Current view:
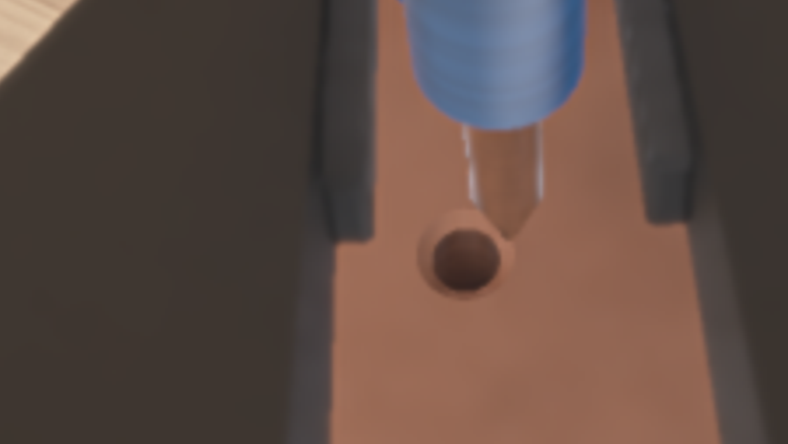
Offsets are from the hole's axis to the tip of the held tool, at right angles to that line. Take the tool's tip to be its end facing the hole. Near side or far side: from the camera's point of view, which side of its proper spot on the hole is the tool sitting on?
Near side
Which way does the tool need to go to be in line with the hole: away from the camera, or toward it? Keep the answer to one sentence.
It needs to go away from the camera.
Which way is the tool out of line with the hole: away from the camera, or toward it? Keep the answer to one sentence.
It is out of line toward the camera.
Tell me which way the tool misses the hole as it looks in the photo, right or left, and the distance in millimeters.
Right, 4 millimeters
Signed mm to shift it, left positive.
4 mm
